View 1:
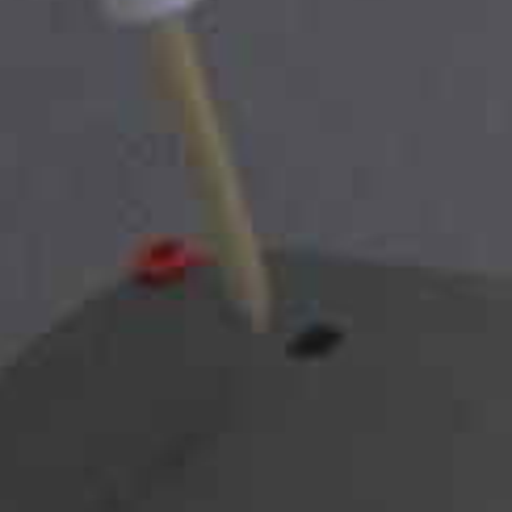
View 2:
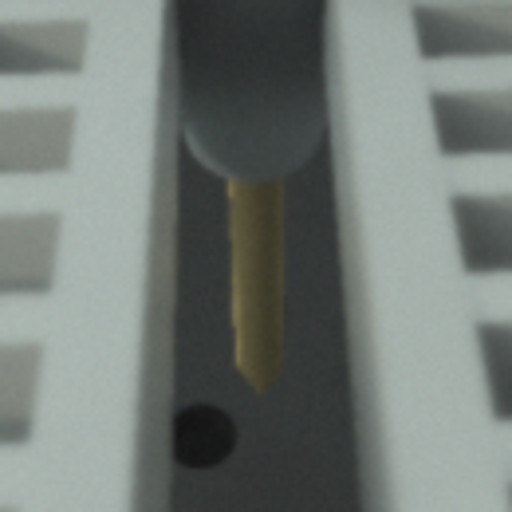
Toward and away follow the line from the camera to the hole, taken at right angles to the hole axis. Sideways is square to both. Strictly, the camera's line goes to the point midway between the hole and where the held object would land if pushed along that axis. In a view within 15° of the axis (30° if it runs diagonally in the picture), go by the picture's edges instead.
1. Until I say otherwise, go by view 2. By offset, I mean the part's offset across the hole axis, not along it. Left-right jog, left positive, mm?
4.5 mm
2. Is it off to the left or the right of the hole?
right
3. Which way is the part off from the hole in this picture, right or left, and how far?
Right, 4.5 mm
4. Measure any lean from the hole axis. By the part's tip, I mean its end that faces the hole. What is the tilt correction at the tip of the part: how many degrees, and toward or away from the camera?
6° toward the camera
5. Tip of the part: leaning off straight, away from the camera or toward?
Away
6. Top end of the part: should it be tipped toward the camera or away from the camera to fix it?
away
